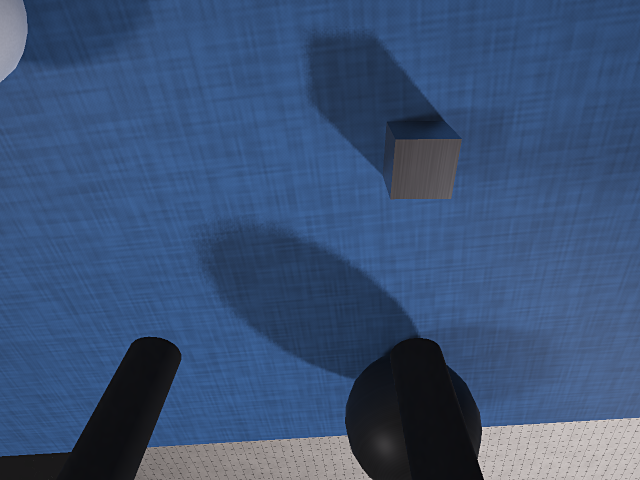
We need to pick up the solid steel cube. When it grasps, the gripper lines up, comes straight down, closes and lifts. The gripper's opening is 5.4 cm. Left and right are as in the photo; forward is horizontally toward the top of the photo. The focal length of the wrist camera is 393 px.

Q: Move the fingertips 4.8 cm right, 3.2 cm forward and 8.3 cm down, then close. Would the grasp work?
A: Yes
